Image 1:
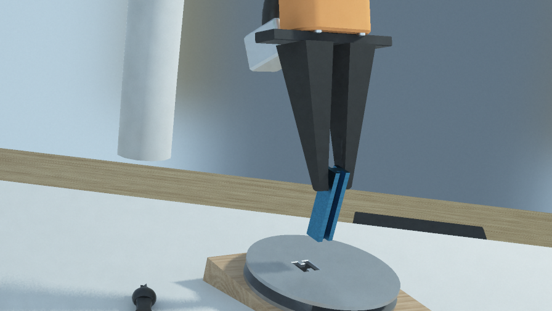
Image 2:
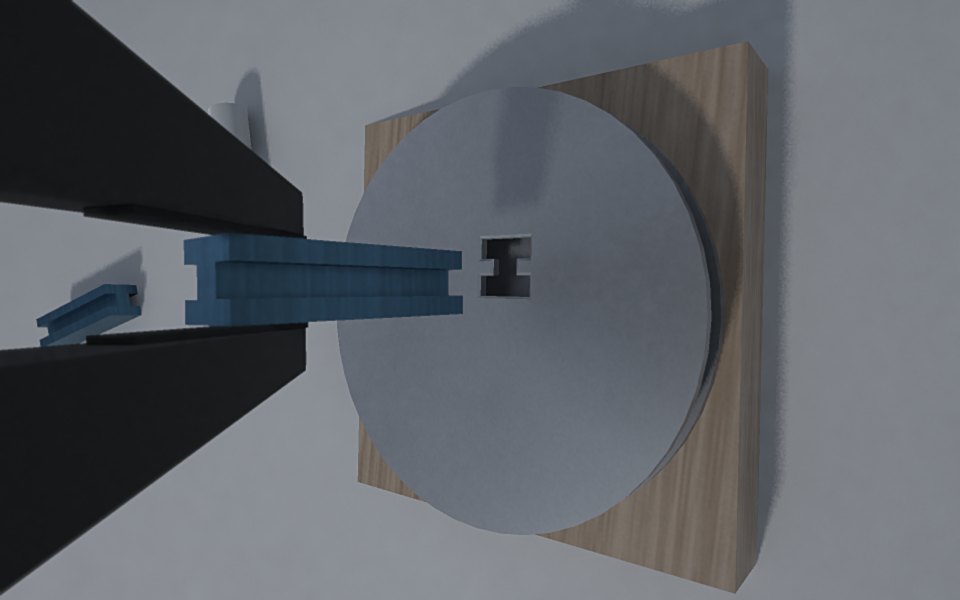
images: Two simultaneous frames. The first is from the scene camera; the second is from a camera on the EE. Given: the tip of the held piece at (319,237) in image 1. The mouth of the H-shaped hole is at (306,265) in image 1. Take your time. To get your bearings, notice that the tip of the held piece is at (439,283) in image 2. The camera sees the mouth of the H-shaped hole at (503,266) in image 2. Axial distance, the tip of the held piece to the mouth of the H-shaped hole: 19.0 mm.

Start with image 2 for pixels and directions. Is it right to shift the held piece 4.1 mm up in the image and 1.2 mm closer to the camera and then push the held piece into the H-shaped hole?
No. Turn the held piece 2 deg clockwise, as seen from its back end. Then make that move, and slide it straight in.
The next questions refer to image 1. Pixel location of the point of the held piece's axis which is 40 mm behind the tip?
(335,175)
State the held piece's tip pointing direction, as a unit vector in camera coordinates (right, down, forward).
[-0.22, 0.92, 0.31]
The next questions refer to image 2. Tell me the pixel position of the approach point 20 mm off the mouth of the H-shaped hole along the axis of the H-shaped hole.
(441,261)
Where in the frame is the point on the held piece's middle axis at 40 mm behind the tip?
(233,281)
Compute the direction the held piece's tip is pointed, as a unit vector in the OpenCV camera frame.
[0.61, -0.01, 0.79]
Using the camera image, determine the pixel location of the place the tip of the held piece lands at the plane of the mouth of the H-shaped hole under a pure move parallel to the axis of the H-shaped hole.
(497,286)
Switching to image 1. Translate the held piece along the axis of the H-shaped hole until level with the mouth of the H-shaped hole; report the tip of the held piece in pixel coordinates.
(312,266)
